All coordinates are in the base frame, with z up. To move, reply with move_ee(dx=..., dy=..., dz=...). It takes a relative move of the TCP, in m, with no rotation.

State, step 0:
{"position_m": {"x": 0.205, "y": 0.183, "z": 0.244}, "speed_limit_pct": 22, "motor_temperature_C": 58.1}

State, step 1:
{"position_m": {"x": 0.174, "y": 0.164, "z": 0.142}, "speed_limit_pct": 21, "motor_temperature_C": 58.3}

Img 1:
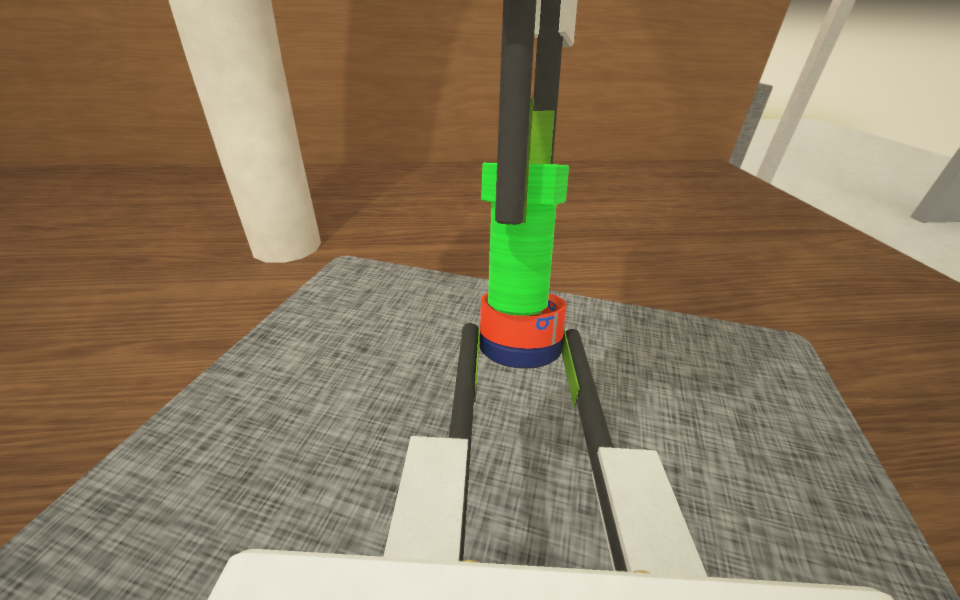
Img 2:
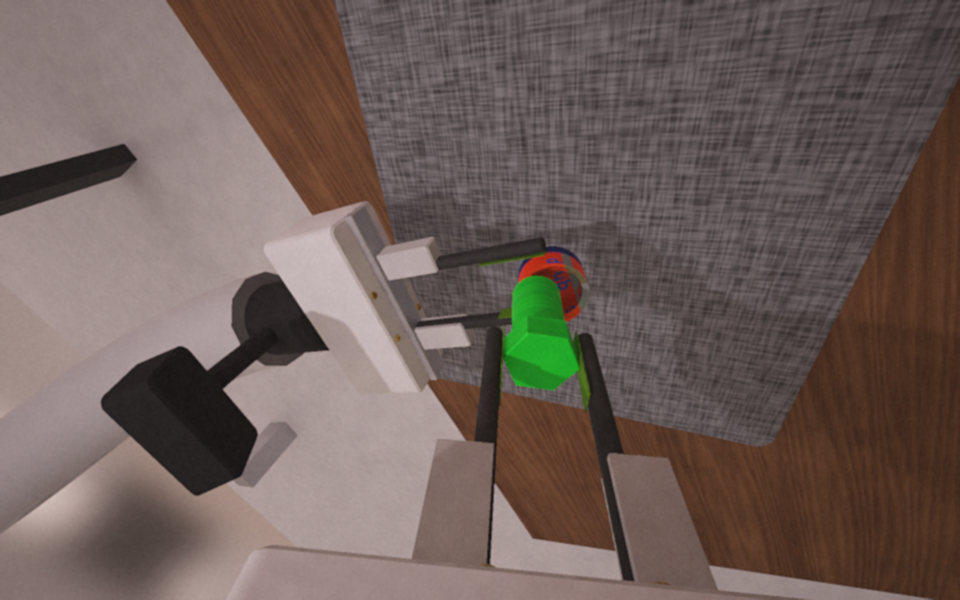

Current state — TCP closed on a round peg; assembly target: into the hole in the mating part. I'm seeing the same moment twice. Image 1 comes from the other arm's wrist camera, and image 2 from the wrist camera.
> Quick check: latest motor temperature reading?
58.3 C
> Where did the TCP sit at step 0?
{"x": 0.205, "y": 0.183, "z": 0.244}
